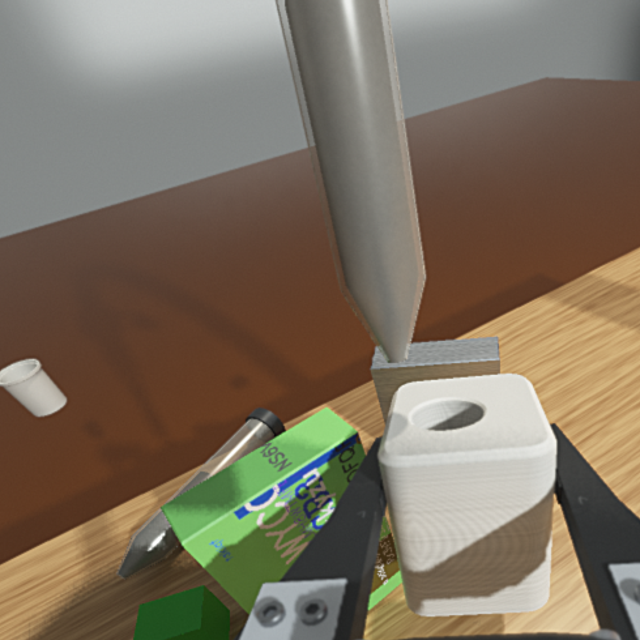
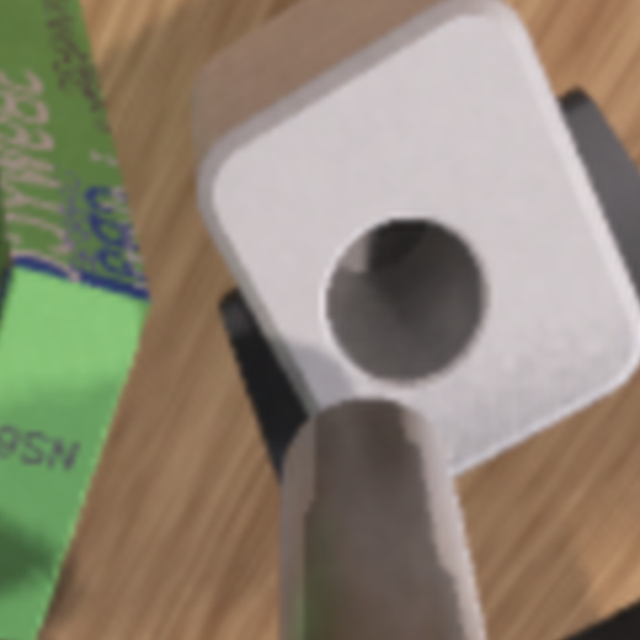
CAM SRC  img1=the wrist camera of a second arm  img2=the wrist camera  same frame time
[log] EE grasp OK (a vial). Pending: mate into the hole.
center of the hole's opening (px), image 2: (405, 303)

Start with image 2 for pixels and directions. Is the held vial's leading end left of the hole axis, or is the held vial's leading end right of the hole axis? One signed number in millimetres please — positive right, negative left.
-9.8

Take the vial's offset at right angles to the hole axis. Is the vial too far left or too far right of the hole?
left
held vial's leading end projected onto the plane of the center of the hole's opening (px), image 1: (406, 425)

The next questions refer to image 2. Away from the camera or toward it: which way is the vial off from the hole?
away

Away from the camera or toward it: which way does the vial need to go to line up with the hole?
toward
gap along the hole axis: 17.7 mm

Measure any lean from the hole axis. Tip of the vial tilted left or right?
Right

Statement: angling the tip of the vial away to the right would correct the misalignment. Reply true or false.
false
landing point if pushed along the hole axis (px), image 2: (350, 386)
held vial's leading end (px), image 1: (397, 360)
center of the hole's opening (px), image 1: (447, 412)

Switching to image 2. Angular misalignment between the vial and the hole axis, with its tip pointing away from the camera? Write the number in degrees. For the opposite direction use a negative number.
+3

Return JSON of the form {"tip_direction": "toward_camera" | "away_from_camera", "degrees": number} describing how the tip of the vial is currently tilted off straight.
{"tip_direction": "away_from_camera", "degrees": 3}
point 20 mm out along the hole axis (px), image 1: (440, 340)
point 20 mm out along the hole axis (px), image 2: (423, 353)
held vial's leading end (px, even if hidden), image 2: (362, 433)

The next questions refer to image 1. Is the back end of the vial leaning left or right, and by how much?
Left, 2°

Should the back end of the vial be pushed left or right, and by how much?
Right, 2°
